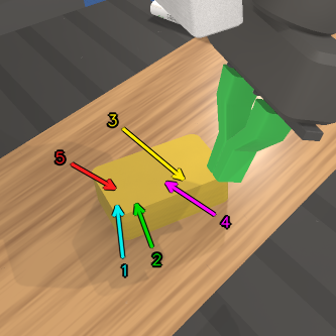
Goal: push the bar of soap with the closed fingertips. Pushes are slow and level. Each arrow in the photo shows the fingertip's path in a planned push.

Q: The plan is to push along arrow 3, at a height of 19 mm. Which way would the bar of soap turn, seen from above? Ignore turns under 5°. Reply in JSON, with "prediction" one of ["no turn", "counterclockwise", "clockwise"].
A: {"prediction": "clockwise"}
